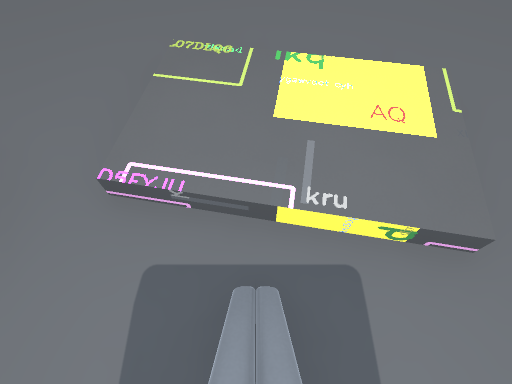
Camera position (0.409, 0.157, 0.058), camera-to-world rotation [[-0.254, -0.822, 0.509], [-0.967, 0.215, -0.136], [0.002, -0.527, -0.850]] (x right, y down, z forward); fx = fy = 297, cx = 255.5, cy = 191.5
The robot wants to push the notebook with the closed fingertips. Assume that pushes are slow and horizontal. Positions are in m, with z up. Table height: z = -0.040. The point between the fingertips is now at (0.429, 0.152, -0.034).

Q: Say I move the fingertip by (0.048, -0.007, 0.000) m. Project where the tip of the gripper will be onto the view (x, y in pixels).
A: (242, 168)

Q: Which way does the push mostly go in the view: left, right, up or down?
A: up

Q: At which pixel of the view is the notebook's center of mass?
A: (295, 126)

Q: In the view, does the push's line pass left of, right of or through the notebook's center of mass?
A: Left of it

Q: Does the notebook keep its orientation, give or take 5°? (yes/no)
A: no

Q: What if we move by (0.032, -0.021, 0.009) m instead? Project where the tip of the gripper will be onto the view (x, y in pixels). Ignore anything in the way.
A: (292, 180)

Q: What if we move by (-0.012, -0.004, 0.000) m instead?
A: (280, 337)

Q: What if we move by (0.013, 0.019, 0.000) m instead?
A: (185, 271)

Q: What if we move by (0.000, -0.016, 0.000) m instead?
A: (305, 284)
